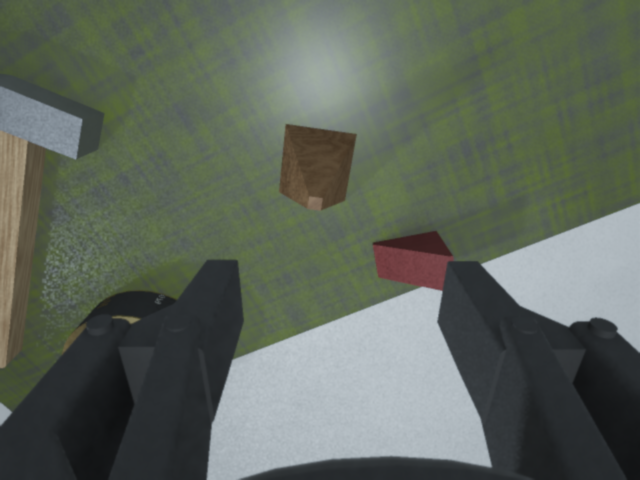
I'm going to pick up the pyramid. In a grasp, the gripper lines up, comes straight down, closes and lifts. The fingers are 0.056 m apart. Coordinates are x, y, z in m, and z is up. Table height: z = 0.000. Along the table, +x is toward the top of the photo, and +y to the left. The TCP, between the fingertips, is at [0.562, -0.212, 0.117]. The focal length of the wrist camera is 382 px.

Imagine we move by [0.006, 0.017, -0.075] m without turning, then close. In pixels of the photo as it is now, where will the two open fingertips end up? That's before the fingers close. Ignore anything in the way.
[233, 187] and [358, 188]

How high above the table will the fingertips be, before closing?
0.041 m

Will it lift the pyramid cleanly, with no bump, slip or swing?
Yes

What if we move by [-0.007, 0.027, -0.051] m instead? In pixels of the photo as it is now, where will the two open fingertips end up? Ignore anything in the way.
[200, 236] and [338, 237]

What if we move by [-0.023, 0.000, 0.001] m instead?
[246, 357] and [431, 359]

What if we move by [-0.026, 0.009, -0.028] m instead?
[236, 308] and [385, 309]
